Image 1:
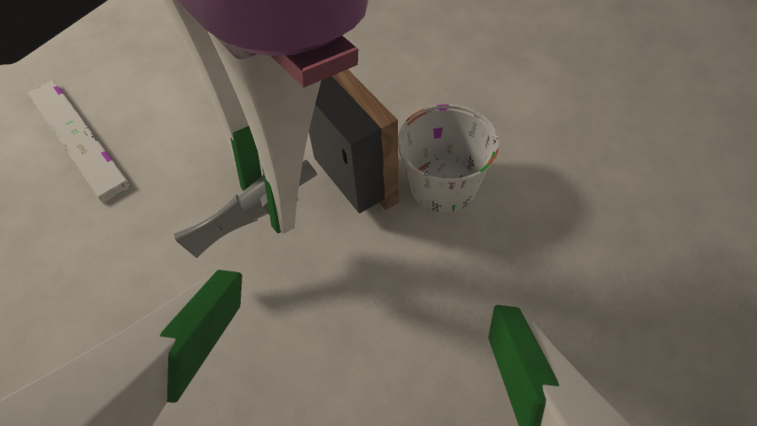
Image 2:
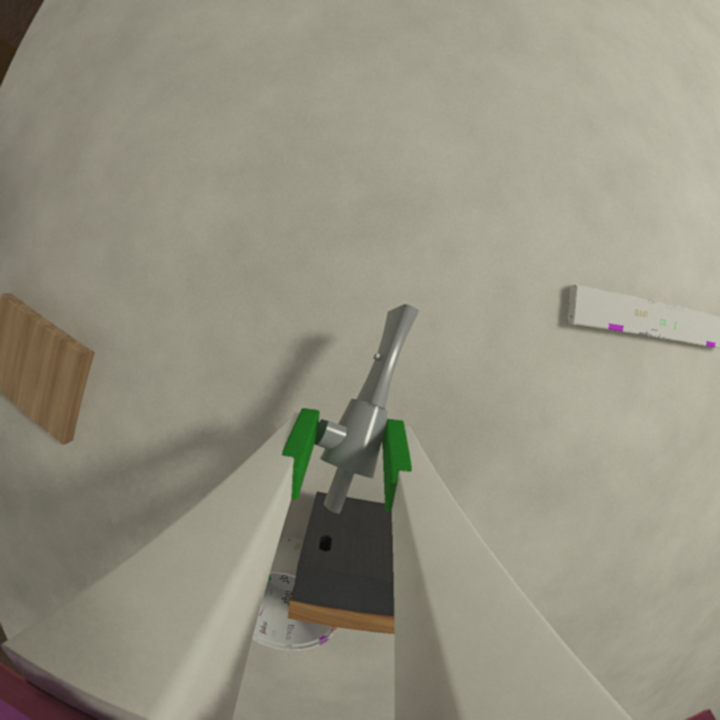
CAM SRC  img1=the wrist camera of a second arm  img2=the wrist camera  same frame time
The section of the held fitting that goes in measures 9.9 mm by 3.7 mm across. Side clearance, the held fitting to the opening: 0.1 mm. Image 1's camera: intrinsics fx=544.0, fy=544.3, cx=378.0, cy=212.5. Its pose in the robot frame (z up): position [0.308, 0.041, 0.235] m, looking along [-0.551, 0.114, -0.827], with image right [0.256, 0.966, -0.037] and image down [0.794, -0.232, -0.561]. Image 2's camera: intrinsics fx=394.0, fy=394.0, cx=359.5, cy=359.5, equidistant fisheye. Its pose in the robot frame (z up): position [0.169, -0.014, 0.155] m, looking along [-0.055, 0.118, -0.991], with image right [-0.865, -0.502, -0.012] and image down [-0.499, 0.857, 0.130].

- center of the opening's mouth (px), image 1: (344, 157)
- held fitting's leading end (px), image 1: (312, 167)
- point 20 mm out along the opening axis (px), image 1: (308, 176)
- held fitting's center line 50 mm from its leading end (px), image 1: (221, 223)
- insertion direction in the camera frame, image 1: [0.83, -0.48, 0.29]
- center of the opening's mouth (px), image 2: (325, 542)
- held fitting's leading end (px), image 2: (331, 508)
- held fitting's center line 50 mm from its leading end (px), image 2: (384, 364)
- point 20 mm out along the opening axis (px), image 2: (334, 494)
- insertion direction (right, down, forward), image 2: [-0.19, 0.97, 0.13]
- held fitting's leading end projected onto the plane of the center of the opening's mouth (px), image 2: (323, 551)
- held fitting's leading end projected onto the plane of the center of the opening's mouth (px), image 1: (344, 150)
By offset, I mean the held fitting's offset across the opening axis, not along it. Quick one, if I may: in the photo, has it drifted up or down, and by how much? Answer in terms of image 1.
Up, 3.0 mm
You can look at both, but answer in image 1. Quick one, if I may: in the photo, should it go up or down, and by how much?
Down, 3.0 mm
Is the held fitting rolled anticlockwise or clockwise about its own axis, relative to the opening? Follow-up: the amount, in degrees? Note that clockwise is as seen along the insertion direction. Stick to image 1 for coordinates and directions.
anticlockwise, 17°
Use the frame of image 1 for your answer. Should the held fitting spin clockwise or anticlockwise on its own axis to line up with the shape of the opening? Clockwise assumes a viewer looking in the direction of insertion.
clockwise
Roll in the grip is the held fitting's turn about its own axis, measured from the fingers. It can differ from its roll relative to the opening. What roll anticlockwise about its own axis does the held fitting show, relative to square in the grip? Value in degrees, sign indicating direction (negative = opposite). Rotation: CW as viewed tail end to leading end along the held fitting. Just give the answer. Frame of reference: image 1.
20
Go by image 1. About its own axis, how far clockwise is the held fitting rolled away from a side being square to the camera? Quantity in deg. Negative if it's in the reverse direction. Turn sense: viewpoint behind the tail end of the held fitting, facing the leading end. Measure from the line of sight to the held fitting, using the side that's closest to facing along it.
35
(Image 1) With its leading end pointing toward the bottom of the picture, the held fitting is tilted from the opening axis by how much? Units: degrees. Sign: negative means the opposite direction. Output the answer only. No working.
-4
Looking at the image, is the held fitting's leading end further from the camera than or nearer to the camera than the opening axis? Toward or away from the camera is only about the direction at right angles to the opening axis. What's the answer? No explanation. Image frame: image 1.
nearer
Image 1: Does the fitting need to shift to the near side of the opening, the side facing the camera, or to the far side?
far
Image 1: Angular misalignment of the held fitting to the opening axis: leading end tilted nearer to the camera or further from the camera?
nearer
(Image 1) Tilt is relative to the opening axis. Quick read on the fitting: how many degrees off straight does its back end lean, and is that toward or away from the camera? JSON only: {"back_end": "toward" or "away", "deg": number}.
{"back_end": "away", "deg": 21}
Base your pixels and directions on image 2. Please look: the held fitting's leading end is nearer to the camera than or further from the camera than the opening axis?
nearer
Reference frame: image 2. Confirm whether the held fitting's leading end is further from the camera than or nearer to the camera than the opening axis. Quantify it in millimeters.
nearer, 5.3 mm
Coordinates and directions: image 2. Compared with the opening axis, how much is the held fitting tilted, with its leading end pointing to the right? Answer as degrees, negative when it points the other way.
-9
